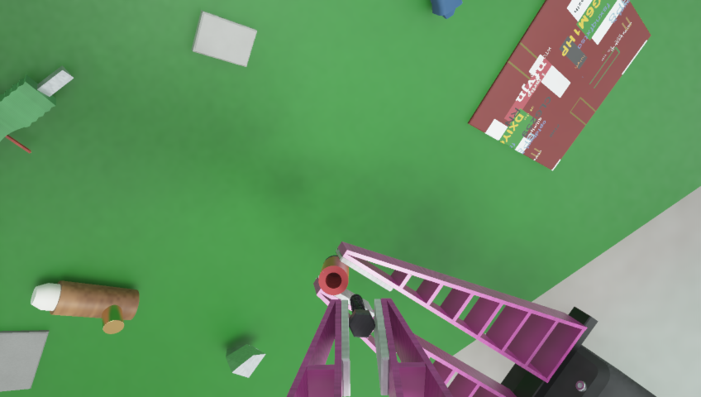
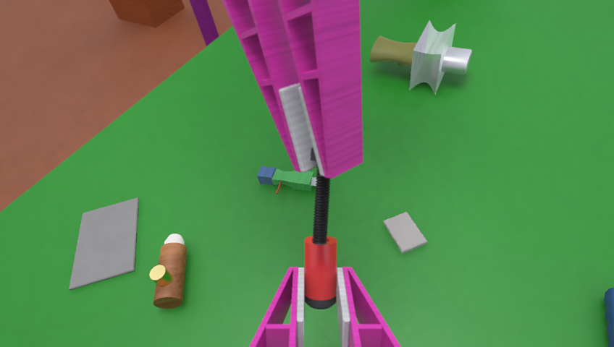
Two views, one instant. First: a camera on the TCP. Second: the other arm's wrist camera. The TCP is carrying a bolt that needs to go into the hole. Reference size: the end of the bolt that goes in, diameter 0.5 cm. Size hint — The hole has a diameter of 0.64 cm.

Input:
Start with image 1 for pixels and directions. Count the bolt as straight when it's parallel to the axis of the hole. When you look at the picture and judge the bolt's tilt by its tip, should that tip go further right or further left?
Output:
The tip should go further right.
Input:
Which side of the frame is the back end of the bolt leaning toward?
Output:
Right
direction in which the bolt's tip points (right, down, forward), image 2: [-0.06, 0.99, 0.14]
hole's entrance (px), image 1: (333, 280)
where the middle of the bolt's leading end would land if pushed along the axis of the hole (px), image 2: (319, 250)
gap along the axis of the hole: 2.5 mm
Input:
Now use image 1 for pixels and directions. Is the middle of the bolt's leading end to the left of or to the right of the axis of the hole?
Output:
right
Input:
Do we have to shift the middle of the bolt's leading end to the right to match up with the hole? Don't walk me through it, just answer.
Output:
no
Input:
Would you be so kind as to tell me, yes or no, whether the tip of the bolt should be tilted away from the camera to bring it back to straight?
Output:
No
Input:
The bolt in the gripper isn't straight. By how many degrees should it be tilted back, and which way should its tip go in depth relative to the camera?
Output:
2°, tip toward the camera
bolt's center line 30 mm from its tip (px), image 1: (361, 324)
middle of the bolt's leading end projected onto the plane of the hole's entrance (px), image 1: (356, 298)
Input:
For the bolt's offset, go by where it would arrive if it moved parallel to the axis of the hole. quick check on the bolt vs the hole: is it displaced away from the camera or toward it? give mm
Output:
away from the camera, 6.5 mm
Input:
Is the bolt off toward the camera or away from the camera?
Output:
away from the camera
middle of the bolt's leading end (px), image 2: (319, 242)
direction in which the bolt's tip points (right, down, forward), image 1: [-0.05, -0.02, 1.00]
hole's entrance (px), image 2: (320, 240)
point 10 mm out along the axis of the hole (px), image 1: (332, 287)
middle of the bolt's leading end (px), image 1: (356, 300)
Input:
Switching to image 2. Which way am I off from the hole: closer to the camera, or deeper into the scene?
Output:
Closer to the camera.
